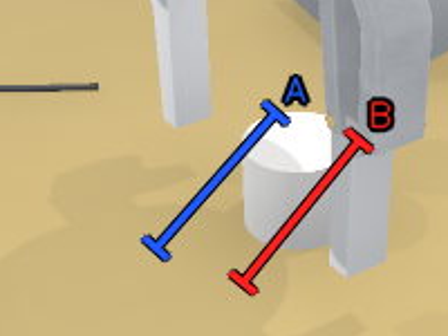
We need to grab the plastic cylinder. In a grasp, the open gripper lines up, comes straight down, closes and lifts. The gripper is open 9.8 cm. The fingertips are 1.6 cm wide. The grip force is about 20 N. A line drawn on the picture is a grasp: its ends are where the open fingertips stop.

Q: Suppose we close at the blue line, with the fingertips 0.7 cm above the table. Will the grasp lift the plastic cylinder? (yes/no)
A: no
